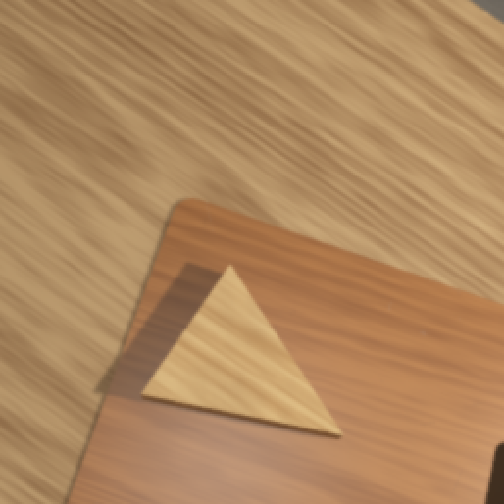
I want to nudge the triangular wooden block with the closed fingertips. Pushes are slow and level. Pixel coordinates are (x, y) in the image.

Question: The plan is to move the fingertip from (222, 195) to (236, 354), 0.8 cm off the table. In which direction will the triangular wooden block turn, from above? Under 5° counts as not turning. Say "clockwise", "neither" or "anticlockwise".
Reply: neither
